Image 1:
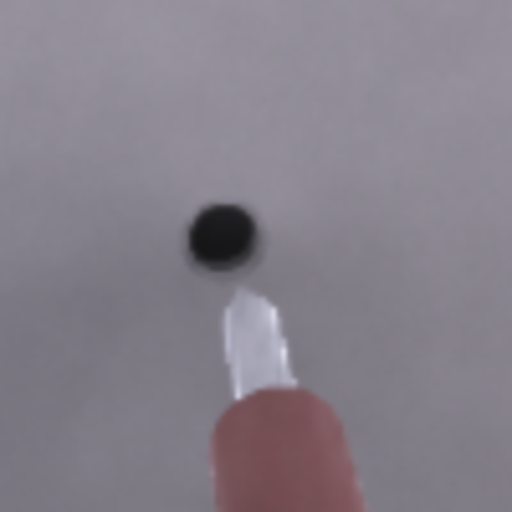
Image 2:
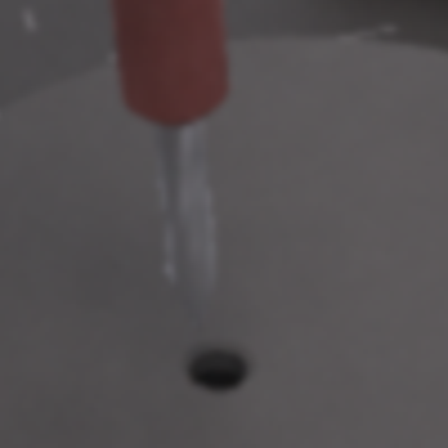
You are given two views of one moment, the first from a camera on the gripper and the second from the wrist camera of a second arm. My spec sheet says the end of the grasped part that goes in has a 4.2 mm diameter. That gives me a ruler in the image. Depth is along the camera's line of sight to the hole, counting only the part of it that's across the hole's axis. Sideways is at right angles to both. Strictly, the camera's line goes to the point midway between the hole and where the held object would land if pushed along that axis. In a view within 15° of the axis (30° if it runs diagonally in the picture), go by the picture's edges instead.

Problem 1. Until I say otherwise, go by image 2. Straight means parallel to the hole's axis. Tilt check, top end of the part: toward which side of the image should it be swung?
Right

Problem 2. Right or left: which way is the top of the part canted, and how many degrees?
Left, 4.8 degrees

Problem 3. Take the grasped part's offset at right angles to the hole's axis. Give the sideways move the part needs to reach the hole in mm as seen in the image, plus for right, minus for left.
+2.0 mm

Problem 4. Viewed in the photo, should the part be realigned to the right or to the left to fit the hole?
Right

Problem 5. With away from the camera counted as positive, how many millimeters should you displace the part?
1.1 mm

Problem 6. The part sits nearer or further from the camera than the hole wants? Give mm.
Nearer, 1.1 mm.
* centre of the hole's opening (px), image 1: [224, 240]
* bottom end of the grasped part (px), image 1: [243, 289]
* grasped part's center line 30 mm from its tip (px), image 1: [284, 480]
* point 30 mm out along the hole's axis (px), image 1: [280, 380]
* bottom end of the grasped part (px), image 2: [198, 328]
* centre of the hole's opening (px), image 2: [219, 365]
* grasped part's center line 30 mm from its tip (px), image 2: [171, 50]
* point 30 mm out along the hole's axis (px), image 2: [225, 103]
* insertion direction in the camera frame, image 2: [0.00, 0.78, 0.62]
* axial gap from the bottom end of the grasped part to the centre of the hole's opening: 5.6 mm
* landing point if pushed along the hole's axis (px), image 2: [197, 373]
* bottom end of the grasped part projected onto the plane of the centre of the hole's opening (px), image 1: [233, 266]

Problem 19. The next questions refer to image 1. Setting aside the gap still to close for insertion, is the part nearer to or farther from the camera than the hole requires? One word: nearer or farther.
farther
